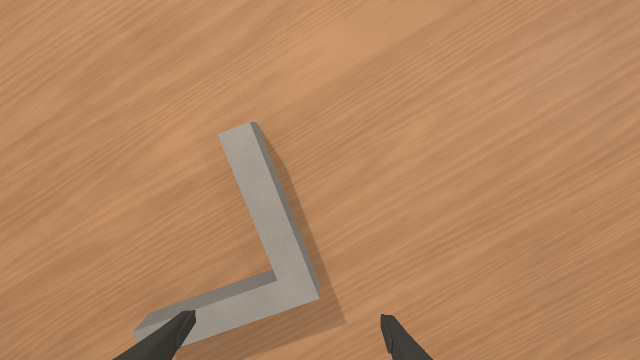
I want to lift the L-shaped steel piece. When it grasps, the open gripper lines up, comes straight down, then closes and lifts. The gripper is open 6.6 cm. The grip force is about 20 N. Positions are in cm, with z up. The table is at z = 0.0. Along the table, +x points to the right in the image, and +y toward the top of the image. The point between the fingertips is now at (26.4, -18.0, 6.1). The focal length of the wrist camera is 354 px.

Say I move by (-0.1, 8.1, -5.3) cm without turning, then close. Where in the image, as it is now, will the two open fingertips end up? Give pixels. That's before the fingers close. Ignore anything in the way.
(223, 97) and (363, 100)

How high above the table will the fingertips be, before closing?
0.8 cm

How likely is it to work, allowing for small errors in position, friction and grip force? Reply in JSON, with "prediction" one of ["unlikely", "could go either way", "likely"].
{"prediction": "unlikely"}

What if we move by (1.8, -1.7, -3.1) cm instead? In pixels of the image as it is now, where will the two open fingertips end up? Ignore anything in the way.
(260, 315) and (407, 318)

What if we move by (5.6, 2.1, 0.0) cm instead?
(354, 259) and (543, 263)
